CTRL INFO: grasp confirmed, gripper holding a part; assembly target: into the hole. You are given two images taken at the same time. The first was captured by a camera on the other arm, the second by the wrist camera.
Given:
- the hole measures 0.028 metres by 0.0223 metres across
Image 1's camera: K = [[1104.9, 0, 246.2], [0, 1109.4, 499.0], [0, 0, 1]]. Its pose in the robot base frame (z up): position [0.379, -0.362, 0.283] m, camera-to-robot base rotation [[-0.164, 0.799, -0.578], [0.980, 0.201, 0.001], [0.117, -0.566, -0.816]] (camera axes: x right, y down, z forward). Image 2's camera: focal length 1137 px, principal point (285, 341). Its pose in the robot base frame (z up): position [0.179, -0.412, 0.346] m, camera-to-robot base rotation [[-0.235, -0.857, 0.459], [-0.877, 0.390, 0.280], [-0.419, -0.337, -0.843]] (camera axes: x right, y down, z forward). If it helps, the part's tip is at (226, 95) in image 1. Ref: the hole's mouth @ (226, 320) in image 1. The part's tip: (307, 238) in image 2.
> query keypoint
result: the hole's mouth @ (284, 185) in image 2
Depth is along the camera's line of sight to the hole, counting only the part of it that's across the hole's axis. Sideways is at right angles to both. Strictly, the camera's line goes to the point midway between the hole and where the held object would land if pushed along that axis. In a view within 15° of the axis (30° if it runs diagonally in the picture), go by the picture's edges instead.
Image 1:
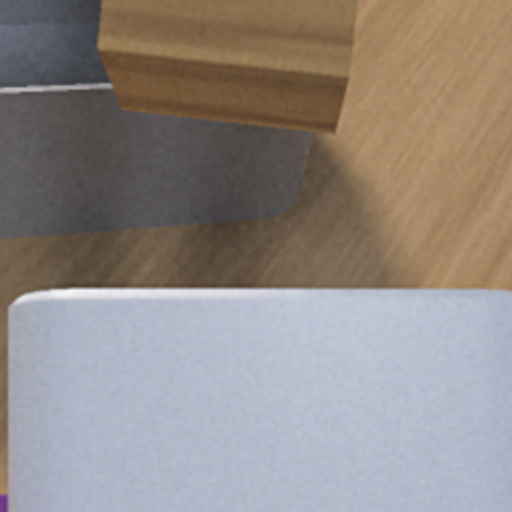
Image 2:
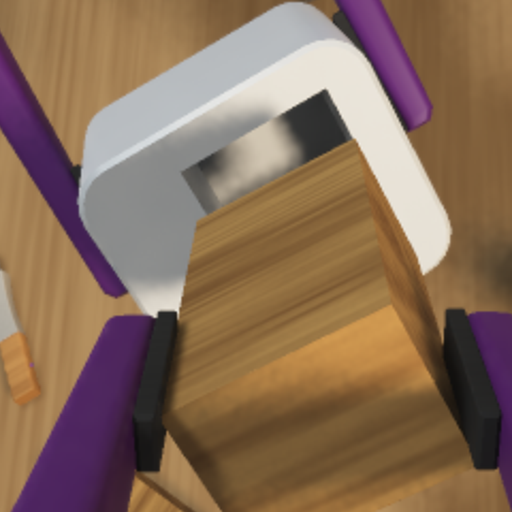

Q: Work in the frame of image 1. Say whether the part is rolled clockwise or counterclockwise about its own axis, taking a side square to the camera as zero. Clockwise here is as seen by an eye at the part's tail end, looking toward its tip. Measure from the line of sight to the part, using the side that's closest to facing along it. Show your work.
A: Across its tip, its midline runs from (110, 81) to (341, 108)
Square to the camera, that would run from (109, 79) to (340, 110)
So it's rolled about 4° clockwise
Answer: Clockwise

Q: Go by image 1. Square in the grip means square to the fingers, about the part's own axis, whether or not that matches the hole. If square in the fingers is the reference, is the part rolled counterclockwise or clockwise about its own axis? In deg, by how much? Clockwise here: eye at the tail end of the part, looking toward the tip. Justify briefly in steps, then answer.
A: Across its tip, its midline runs from (110, 81) to (341, 108)
Square in the fingers, that would run from (130, 100) to (331, 89)
So it's rolled about 28° counterclockwise
Answer: Counterclockwise, 28°

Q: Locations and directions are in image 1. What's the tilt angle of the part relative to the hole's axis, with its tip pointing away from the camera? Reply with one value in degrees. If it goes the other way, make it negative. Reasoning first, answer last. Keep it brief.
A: Tip at (226, 95)
10 mm back along its center line: (236, 5)
If it were straight, that would be at (226, 6)
The difference has a component of 2.2 px closer to the camera
At about 3.99 px/mm, that's 2.2 / 3.99 = 0.6 mm
Its tail end leans asin(0.6 / 10) = 3° that way, so its tip points farther from the camera
Answer: 3

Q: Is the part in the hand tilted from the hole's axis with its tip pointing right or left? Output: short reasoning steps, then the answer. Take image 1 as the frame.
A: Tip at (226, 95)
10 mm back along its center line: (236, 5)
If it were straight, that would be at (226, 6)
The difference has a component of 10.0 px right
At about 8.82 px/mm, that's 10.0 / 8.82 = 1.1 mm
Its tail end leans asin(1.1 / 10) = 6° that way, so its tip points left
Answer: Left
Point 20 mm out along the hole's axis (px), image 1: (226, 143)
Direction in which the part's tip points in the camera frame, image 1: [-0.11, 0.99, 0.05]
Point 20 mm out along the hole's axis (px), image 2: (301, 224)
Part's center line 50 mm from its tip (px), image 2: (317, 396)
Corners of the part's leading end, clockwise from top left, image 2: (197, 220), (355, 137), (417, 256), (264, 331)
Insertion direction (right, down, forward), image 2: [-0.13, -0.42, 0.90]
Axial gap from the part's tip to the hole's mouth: 25.6 mm
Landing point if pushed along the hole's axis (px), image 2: (285, 187)
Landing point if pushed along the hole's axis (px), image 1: (226, 320)
